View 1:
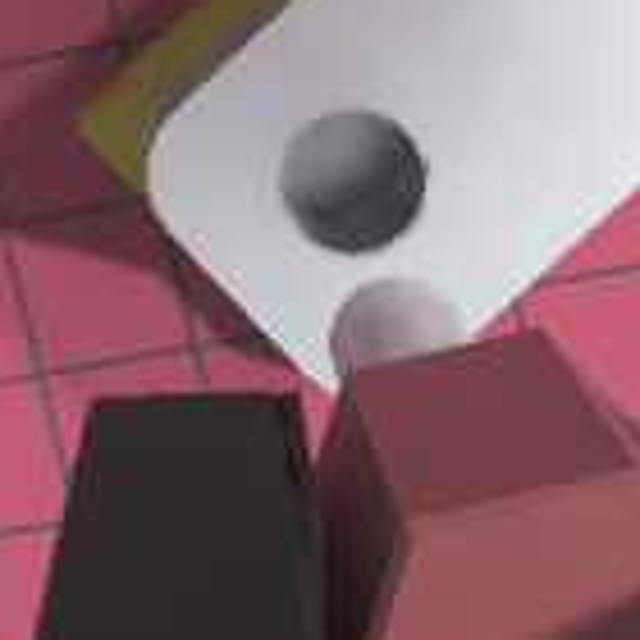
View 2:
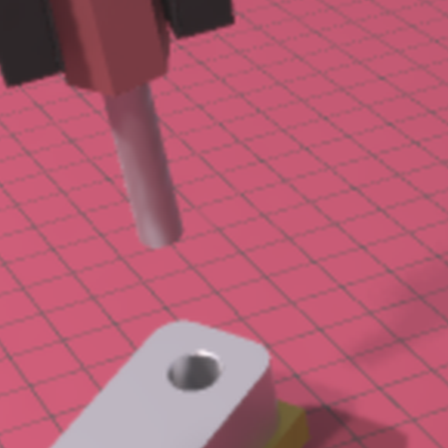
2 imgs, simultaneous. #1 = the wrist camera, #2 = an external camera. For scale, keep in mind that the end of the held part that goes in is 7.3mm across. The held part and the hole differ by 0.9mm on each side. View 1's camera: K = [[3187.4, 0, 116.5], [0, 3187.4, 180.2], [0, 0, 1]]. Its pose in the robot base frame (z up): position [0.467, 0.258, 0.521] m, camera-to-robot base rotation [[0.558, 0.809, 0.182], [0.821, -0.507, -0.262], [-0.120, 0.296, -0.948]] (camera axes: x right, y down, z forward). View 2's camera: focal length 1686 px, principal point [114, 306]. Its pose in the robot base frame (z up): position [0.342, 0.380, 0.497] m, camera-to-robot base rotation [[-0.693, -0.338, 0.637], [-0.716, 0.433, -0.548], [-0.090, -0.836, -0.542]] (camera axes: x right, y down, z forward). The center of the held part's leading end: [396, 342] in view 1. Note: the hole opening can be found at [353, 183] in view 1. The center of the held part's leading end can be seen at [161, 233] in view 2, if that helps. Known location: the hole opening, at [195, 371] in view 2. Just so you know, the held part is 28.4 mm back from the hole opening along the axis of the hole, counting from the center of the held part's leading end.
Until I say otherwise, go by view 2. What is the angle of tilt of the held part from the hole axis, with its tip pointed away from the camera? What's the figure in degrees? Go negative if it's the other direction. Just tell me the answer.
1

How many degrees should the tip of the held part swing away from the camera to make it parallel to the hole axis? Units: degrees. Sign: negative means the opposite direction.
-1

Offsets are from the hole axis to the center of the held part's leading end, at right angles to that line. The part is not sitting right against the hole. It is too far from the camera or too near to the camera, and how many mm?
Too far from the camera, by 3.4 mm.

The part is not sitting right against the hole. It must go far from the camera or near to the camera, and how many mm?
Near to the camera, by 3.4 mm.
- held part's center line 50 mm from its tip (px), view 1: [534, 629]
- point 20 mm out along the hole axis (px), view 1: [380, 248]
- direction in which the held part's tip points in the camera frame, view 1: [-0.02, -0.17, 0.99]
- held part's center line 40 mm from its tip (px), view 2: [110, 27]
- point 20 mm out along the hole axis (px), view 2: [175, 284]
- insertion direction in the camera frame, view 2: [0.19, 0.74, 0.64]
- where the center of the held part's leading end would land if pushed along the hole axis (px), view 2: [189, 359]
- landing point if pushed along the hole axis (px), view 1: [356, 236]
